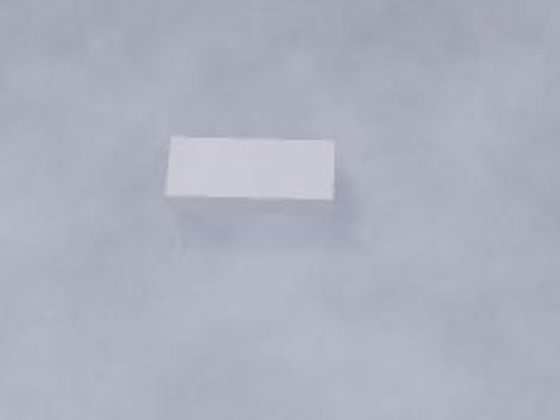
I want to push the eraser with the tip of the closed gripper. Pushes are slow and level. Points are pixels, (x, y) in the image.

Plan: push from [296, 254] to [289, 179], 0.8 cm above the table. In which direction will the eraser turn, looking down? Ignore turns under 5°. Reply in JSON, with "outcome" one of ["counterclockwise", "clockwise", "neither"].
{"outcome": "counterclockwise"}
